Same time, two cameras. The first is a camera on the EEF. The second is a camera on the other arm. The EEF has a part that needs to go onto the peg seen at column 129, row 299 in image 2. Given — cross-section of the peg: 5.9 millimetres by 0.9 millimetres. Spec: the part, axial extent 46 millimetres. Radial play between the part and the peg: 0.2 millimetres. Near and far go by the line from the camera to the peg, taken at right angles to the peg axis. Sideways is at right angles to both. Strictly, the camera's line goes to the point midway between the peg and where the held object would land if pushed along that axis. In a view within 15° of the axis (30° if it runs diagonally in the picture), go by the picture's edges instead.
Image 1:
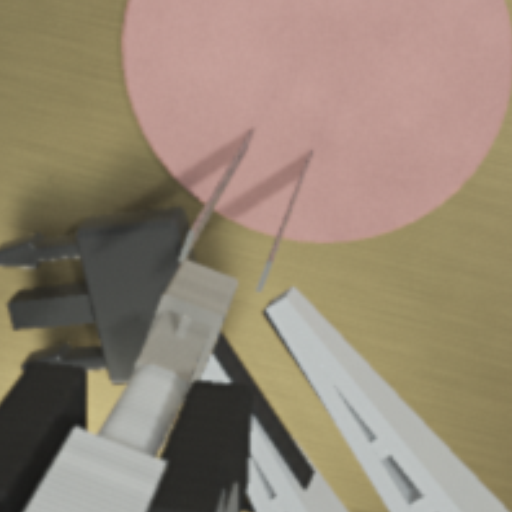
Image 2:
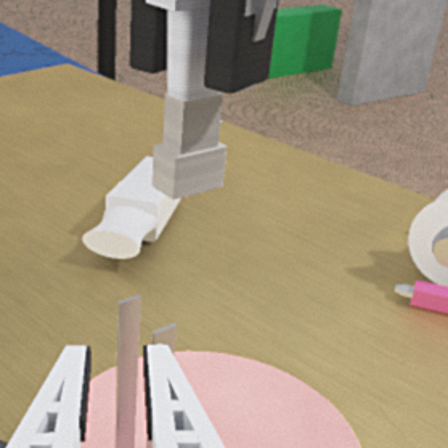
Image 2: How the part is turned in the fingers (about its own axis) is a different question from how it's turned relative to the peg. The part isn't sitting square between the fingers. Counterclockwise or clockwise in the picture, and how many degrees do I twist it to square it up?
Counterclockwise, 17°

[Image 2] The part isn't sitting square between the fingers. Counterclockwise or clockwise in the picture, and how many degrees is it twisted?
Clockwise, 17°

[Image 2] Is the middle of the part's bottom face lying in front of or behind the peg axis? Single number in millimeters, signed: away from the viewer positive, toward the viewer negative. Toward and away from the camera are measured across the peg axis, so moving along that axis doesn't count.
-0.2
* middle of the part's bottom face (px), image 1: (196, 310)
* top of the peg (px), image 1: (186, 246)
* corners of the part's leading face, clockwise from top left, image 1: (184, 257), (240, 279), (208, 361), (153, 340)
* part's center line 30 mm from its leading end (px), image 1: (109, 486)
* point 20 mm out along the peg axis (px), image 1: (145, 316)
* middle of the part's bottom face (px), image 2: (187, 187)
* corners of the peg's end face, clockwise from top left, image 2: (117, 301), (139, 294), (141, 296), (119, 303)
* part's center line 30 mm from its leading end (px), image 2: (199, 28)
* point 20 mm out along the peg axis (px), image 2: (132, 216)
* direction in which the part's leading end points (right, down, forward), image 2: [-0.02, 0.83, 0.55]
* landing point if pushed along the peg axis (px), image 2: (178, 302)
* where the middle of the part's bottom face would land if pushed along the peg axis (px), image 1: (242, 215)
